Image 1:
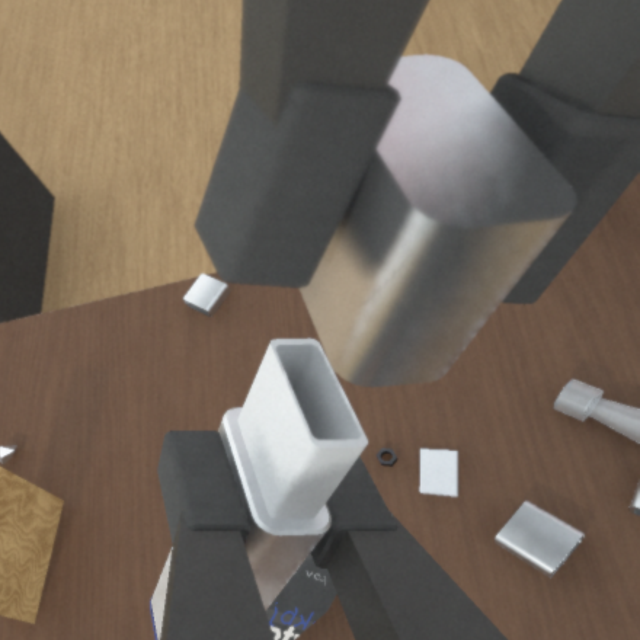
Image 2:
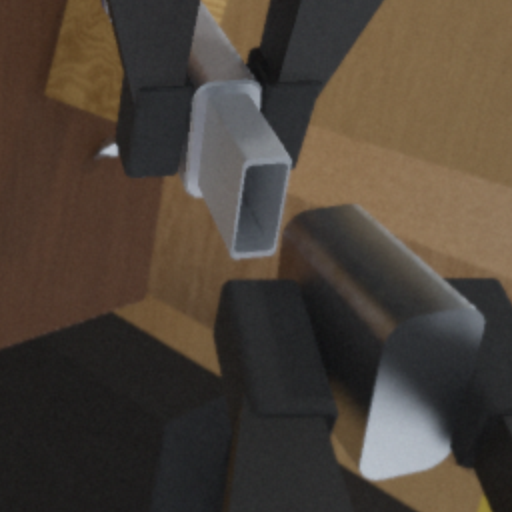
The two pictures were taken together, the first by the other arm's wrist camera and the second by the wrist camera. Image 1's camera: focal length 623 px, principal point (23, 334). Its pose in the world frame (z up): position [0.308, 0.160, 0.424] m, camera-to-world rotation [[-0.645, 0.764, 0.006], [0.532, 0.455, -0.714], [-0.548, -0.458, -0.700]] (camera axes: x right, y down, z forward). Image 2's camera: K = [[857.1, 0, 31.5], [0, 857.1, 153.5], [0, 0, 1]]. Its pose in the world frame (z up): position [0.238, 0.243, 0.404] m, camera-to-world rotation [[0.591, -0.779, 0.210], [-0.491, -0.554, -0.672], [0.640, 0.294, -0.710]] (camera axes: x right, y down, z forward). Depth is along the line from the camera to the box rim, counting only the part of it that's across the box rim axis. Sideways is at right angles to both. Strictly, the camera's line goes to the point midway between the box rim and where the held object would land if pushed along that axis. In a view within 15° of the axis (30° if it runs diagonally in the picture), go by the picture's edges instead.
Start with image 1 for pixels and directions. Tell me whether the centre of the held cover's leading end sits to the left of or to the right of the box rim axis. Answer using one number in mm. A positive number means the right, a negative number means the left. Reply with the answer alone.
-0.7
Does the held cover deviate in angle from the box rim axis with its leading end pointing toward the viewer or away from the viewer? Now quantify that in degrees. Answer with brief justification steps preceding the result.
If it were straight, the held cover would be seen about 53° from end-on
It's seen about 44° from end-on
Its back end leans 53 - 44 = 9° toward the viewer, so its leading end points away from the viewer
Final answer: Away, 9°
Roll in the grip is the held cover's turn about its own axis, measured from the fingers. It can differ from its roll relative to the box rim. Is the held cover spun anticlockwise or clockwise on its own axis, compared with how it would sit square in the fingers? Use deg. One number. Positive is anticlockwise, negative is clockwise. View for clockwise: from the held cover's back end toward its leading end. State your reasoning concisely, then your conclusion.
Across its leading end, its midline runs from (304, 305) to (412, 294)
Square in the fingers, that would run from (304, 304) to (412, 295)
So it's rolled about 1° anticlockwise
Final answer: 1
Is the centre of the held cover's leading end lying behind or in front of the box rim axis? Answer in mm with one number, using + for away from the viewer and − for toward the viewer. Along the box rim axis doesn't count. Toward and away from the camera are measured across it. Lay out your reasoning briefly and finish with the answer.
Image 1: leading end at (358, 299), box rim at (315, 388)
Image 2: leading end at (316, 281), box rim at (260, 209)
Let g be the gap along the axis, d the offset away from image 1's camera, and s the offset to the right in image 1
s ≈ -0.7 mm
In image 1 it looks 12.9 mm out along the axis: 0.71 g + 0.71 d = 12.9
In image 2 it looks 2.1 mm across the axis (right is positive): -0.93 d - 0.37 s = 2.1
Solving: g = 20.1 mm, d = -2.0 mm
Final answer: -2.0
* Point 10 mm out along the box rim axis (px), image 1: (339, 345)
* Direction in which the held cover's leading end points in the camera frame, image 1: [0.11, 0.60, 0.79]
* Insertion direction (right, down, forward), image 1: [0.00, 0.69, 0.72]
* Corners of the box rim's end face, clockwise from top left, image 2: (244, 159), (292, 155), (274, 255), (229, 259)
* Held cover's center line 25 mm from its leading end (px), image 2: (415, 392)
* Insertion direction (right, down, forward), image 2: [-0.11, -0.54, 0.83]
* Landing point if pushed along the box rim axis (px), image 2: (271, 203)
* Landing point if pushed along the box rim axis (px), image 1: (307, 395)
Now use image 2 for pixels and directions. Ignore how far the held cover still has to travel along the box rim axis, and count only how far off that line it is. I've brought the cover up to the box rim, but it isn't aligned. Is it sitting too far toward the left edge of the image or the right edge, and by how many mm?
The right edge, 2.1 mm
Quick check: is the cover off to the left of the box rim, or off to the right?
It's off to the right.
